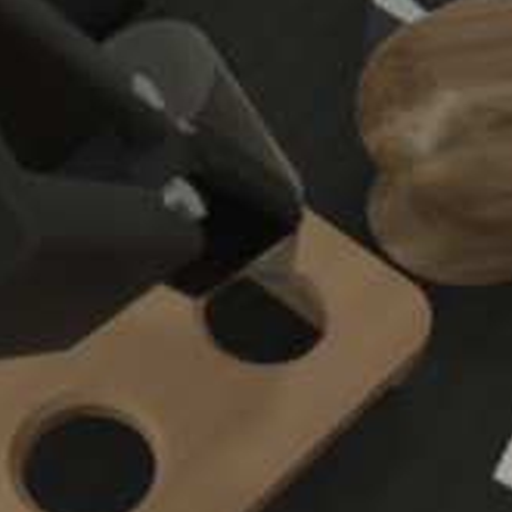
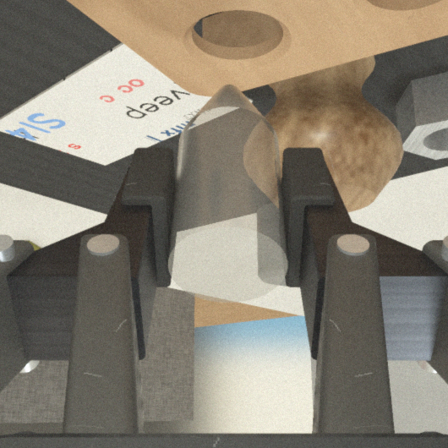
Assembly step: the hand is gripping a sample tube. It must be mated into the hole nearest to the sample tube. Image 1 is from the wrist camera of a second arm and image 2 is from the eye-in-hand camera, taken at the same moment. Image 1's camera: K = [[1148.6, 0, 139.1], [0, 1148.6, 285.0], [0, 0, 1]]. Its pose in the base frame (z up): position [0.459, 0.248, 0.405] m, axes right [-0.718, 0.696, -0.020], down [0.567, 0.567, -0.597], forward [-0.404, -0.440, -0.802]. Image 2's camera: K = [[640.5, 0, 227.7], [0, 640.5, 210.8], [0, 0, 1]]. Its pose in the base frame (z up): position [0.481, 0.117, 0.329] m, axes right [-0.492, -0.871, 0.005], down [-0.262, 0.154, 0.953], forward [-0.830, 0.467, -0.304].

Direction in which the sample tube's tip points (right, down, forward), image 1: [0.45, 0.43, 0.78]
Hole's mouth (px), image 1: (266, 305)
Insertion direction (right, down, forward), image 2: [-0.01, -0.95, 0.30]
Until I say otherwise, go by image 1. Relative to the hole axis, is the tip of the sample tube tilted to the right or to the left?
Right
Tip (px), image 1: (280, 267)
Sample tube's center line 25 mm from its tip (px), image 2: (228, 167)
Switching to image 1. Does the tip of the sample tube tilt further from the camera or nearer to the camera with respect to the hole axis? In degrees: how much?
Further, 12 degrees
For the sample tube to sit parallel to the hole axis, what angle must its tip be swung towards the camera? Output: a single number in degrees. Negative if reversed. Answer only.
12
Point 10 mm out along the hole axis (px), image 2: (237, 80)
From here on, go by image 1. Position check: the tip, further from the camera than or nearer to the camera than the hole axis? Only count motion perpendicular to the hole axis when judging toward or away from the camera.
Nearer
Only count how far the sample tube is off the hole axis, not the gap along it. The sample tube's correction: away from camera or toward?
Away from the camera.
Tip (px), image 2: (229, 94)
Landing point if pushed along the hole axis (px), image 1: (274, 314)
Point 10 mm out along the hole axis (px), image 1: (270, 269)
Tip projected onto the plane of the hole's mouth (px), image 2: (228, 44)
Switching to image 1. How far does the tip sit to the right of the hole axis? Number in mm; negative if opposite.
1.5
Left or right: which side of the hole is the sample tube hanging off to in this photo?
right
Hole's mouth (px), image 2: (237, 42)
